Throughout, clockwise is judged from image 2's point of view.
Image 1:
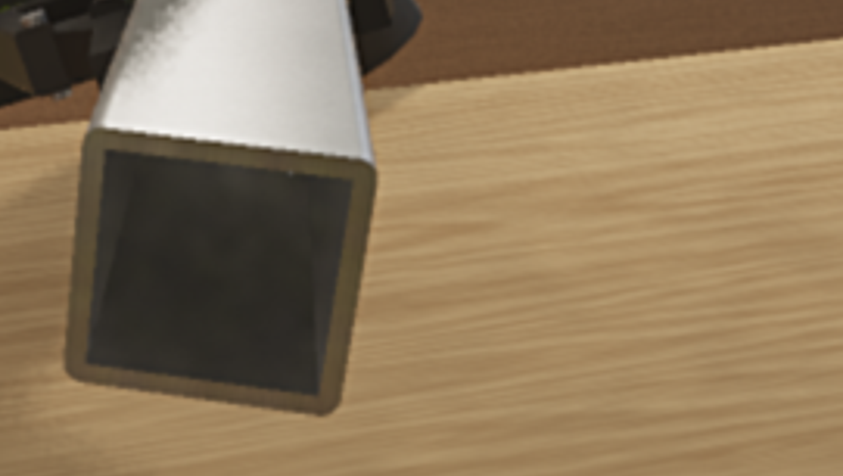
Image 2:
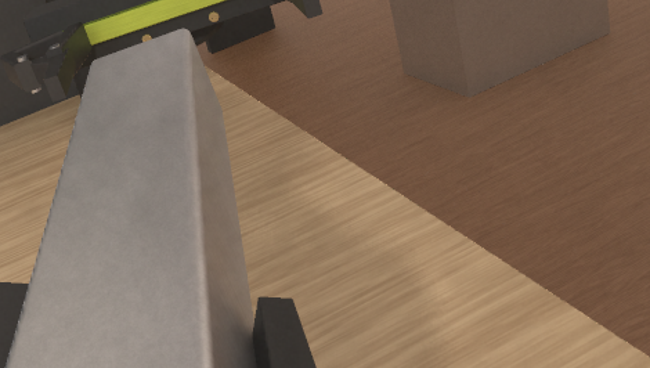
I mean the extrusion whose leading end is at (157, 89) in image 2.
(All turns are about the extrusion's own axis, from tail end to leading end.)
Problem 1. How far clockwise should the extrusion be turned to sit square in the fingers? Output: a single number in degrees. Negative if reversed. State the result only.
24
